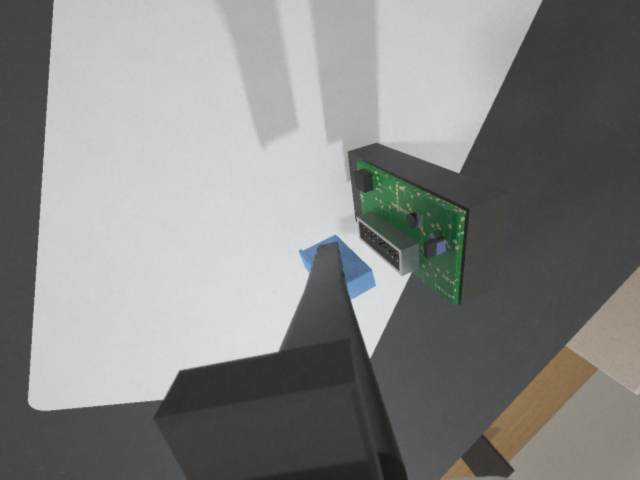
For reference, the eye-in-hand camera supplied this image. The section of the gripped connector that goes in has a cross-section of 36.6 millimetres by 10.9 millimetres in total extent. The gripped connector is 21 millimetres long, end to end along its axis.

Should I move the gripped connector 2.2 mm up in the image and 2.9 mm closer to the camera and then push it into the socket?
Not yet. That move goes the wrong way. Tilt the gripped connector's tail end 6 degrees up in the image and 5 degrees closer to the camera, pivoting on its leading end. Move the gripped connector 2.2 mm up in the image and 2.9 mm farther from the camera. Then slide it straight in.
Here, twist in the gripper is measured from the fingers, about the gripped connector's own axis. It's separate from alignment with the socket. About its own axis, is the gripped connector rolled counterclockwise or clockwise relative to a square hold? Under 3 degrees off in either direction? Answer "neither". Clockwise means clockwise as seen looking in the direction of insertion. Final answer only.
Clockwise
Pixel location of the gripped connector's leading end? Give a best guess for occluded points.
(354,258)
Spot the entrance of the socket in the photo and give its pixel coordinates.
(377,244)
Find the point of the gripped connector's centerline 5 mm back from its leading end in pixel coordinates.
(345,262)
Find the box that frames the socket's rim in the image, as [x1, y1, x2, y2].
[358, 220, 399, 271]
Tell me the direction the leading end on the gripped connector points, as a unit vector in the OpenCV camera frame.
[0.88, -0.44, 0.19]
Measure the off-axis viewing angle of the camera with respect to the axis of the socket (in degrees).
66 degrees
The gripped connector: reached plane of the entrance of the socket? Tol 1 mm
No
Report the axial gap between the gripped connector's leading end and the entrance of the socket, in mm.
15.3 mm
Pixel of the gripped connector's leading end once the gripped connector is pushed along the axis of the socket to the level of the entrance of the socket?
(381,247)
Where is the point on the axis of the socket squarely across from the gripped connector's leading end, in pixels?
(350,254)
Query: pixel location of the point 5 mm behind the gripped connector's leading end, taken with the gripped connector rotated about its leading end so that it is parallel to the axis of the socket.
(345,261)
